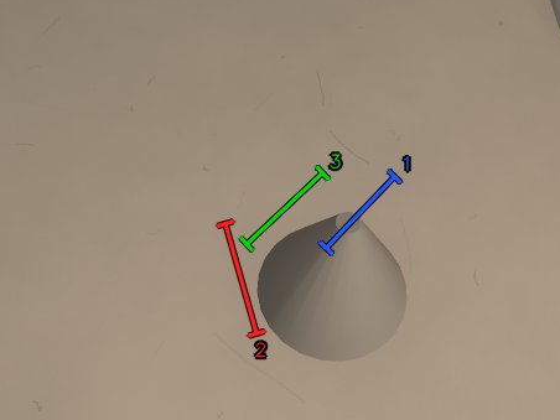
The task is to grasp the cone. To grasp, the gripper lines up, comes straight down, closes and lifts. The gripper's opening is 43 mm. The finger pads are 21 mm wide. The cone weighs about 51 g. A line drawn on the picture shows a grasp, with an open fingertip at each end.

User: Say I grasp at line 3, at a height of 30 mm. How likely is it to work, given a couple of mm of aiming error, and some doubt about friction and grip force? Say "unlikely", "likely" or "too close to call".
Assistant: unlikely
